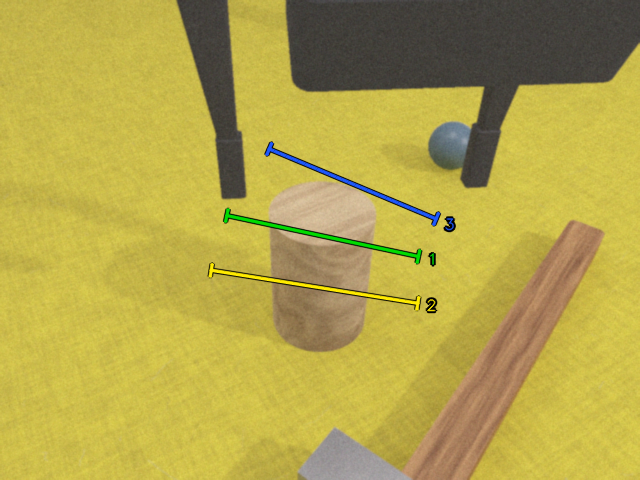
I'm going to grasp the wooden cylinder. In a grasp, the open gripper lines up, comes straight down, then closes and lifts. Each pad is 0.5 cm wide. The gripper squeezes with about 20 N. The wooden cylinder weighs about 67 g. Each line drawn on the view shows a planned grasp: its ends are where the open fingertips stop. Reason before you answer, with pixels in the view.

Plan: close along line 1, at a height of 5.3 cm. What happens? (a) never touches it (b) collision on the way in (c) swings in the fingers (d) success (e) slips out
Open fingertips: (226, 215) and (418, 256)
Way in: clear.
The fingers overlap it by 1.4 cm from their tips.
Width at the pads: 4.5 cm
Once gripped, the pads press on it head-on.
Weight: about 67 g
Center of mass: (320, 267), 0.1 cm horizontally from the middle of where it's gripped
The pads can hold that.
Answer: d
